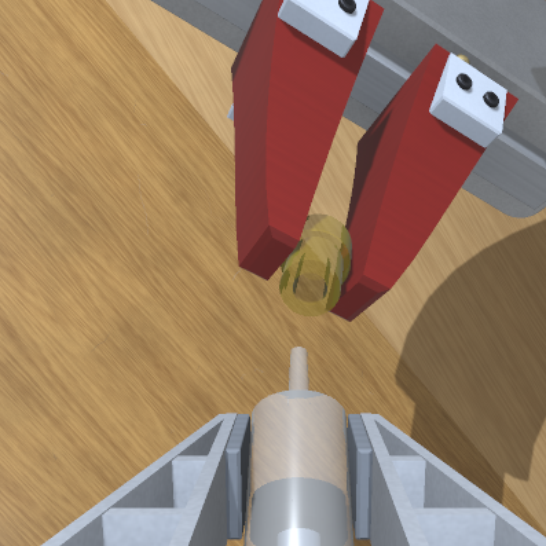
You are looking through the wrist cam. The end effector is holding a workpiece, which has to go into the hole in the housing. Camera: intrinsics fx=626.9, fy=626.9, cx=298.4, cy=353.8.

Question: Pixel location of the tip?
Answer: [298, 352]
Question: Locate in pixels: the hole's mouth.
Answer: [309, 288]
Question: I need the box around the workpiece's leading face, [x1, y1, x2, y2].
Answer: [290, 346, 307, 357]
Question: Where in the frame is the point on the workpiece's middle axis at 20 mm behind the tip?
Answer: [298, 442]
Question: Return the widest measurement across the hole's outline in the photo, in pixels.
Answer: 35
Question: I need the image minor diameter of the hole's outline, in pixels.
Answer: 32
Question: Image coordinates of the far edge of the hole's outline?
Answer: [306, 304]
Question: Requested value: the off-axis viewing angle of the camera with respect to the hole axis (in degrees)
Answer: 24.0
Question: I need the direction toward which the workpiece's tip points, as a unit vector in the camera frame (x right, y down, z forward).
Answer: [0.00, -0.76, 0.65]
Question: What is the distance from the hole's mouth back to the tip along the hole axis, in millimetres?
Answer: 6.8
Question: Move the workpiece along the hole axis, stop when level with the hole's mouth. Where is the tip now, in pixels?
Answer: [302, 335]
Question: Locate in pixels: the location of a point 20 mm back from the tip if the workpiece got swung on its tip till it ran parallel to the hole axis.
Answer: [286, 413]
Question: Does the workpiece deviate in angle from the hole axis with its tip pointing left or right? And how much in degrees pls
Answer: 8.6° left
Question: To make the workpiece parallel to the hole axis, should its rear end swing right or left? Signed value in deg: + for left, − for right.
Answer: 8.6
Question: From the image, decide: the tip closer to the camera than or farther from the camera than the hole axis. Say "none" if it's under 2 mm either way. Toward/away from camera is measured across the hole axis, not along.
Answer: farther
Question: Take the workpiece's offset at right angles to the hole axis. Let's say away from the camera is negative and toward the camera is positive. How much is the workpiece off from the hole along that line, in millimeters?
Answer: -10.1 mm
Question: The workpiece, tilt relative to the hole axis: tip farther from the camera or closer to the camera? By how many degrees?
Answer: 18.6° closer
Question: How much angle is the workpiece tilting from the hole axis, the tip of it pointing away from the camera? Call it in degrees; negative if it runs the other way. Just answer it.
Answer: -18.6
